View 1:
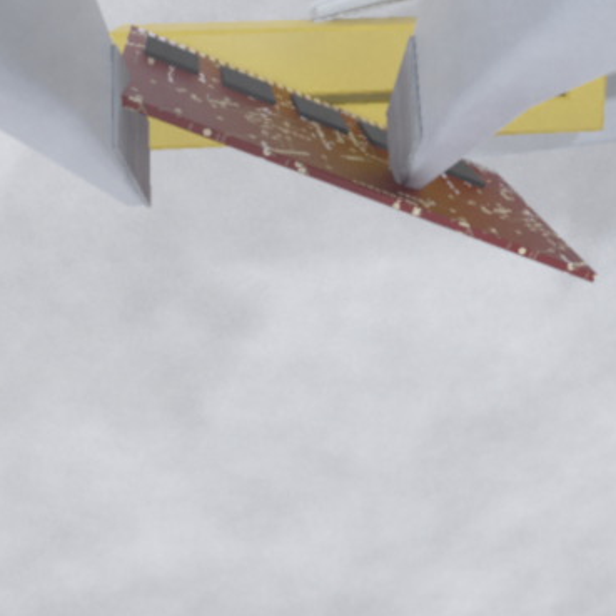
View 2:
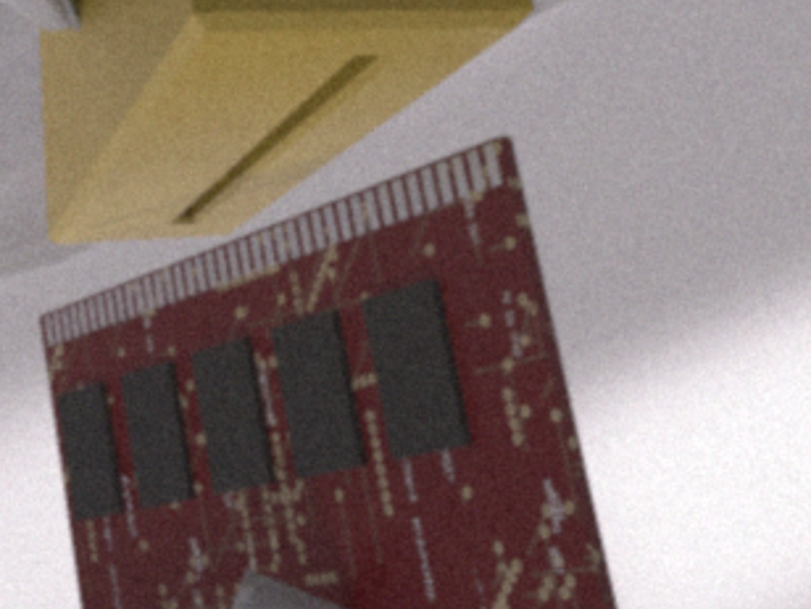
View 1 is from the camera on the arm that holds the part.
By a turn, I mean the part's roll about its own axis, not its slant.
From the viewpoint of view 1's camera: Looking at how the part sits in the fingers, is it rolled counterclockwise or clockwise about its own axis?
Clockwise

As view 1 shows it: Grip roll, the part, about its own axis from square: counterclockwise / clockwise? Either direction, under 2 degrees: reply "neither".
Clockwise

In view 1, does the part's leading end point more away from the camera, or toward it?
Away

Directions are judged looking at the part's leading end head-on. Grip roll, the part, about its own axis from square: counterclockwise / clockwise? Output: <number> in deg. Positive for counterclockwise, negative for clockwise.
25
